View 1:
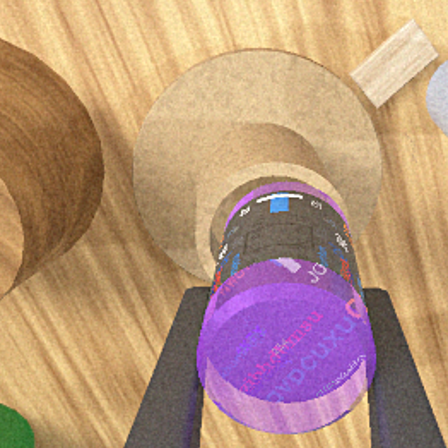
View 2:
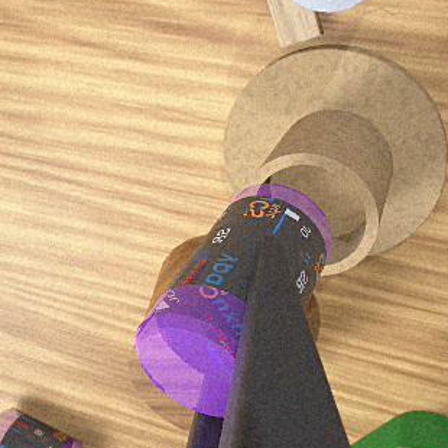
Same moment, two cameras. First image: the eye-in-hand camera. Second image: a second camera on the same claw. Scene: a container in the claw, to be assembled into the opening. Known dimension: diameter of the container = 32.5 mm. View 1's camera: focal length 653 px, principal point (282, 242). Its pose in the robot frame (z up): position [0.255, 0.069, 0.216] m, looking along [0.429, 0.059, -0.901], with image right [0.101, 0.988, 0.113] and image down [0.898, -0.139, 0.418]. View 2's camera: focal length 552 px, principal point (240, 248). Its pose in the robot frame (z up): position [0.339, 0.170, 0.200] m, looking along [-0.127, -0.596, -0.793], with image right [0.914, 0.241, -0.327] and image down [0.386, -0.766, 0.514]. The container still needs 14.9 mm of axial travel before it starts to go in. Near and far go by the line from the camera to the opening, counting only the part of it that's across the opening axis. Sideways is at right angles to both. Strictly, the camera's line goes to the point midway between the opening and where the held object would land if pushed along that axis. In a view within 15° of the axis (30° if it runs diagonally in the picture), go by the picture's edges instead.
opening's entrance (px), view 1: (273, 236)
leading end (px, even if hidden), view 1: (287, 238)
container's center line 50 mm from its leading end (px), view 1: (286, 345)
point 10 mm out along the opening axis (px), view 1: (277, 252)
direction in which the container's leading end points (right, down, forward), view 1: [0.01, -0.40, 0.91]
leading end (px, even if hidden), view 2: (280, 227)
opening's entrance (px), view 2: (308, 218)
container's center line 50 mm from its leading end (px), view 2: (209, 349)
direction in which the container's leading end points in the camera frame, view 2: [0.38, -0.59, 0.71]
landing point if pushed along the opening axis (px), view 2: (293, 204)
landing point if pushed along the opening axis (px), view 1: (280, 216)
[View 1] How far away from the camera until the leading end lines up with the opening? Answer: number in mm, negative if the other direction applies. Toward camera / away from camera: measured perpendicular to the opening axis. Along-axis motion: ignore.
5.5
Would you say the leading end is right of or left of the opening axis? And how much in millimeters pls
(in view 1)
right, 3.3 mm
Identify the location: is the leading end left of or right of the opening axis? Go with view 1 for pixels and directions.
right
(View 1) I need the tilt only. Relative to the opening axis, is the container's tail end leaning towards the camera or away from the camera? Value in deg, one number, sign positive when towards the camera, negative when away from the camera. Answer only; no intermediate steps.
3
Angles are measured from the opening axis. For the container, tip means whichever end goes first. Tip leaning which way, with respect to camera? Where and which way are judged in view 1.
Away from the camera.
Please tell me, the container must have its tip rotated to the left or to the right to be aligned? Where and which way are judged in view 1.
To the left.
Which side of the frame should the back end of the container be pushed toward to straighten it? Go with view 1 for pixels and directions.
Right
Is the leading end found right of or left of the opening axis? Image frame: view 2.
left
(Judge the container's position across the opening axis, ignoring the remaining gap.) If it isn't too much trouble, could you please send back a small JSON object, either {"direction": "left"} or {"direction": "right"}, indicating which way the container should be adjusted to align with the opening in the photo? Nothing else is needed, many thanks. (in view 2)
{"direction": "right"}
